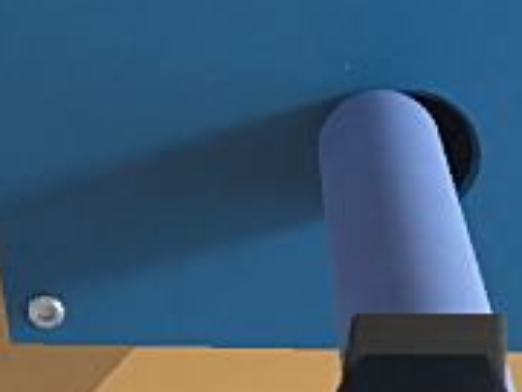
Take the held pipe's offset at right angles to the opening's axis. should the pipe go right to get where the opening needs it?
yes

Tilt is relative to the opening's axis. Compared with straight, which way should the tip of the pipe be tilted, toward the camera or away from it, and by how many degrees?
Toward the camera, 3°

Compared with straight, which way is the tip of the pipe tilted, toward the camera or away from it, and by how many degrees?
Away from the camera, 3°

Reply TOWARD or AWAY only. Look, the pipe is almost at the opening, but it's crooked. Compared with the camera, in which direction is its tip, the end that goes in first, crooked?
AWAY

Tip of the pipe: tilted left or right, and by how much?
Left by 8°

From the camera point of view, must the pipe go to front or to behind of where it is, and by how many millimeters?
To behind, 0.8 mm
